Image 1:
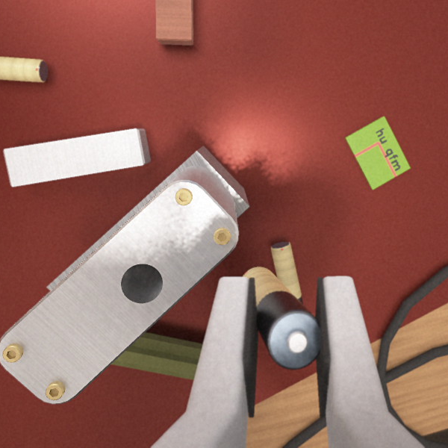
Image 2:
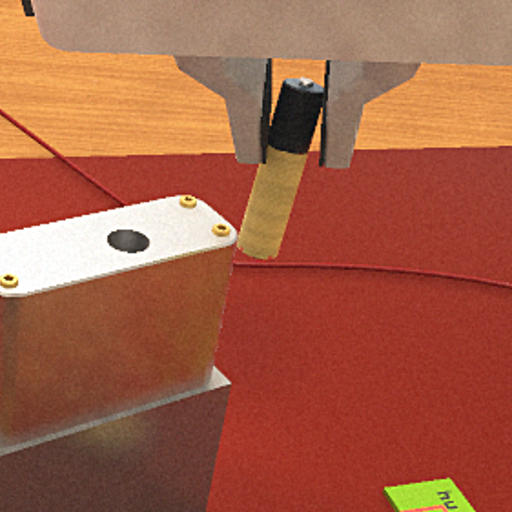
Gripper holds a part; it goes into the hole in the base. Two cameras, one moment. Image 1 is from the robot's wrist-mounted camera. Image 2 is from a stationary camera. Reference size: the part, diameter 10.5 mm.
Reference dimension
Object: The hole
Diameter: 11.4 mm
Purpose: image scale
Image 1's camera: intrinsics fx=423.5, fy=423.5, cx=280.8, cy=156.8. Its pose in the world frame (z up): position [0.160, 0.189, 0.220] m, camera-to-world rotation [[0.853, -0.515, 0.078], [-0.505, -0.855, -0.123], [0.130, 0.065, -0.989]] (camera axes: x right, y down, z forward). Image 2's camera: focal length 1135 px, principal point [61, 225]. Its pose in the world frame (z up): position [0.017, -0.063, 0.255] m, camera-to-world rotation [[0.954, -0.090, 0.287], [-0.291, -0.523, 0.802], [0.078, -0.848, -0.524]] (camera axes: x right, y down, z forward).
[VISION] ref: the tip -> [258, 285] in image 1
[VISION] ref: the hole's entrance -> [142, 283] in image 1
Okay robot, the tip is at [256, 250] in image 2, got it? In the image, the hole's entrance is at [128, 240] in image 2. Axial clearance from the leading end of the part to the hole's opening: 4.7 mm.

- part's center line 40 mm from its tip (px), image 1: [291, 333]
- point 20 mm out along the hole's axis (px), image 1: [125, 314]
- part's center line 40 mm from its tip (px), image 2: [300, 101]
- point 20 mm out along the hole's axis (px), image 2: [137, 173]
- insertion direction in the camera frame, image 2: [-0.08, 0.85, 0.52]
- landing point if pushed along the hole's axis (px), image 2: [253, 266]
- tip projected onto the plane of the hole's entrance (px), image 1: [256, 279]
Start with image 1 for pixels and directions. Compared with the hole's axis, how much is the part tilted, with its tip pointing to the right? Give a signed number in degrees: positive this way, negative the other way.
-3
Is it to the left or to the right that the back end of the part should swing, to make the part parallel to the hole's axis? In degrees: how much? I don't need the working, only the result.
left, 3°
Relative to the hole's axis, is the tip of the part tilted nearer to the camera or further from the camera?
further
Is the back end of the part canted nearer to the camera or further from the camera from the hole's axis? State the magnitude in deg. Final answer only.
nearer, 9°
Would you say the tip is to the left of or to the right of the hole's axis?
right
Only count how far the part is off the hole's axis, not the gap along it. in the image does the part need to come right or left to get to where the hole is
left
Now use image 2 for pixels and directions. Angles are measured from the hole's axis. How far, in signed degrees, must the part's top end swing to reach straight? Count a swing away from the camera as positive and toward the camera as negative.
-8°
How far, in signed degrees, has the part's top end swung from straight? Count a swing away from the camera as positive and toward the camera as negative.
+8°
